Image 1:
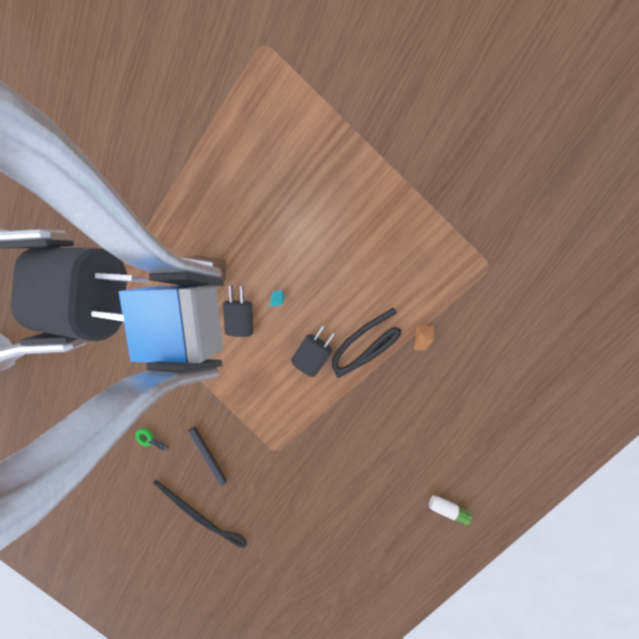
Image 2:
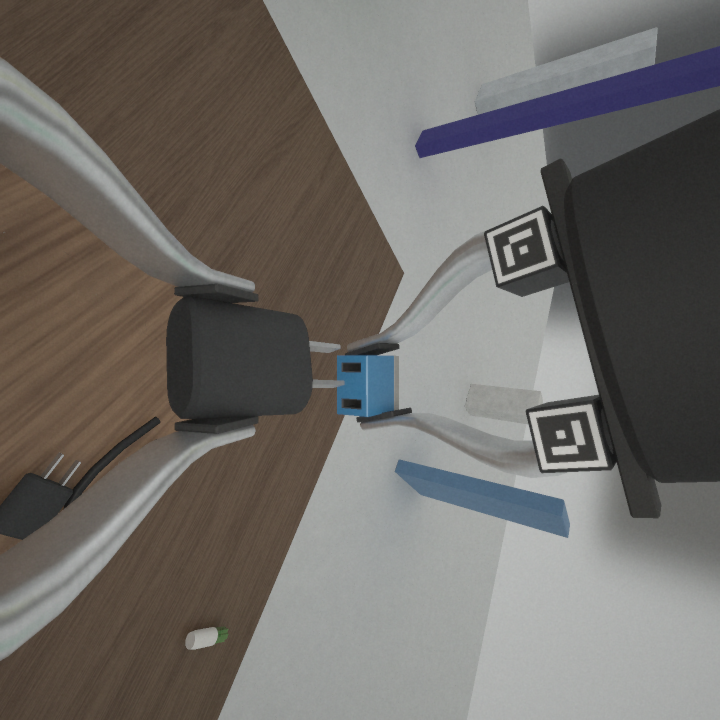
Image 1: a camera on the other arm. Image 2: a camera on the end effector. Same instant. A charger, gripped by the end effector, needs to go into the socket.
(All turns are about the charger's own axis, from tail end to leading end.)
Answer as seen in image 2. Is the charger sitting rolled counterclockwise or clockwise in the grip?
Counterclockwise
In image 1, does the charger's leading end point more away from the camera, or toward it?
Toward
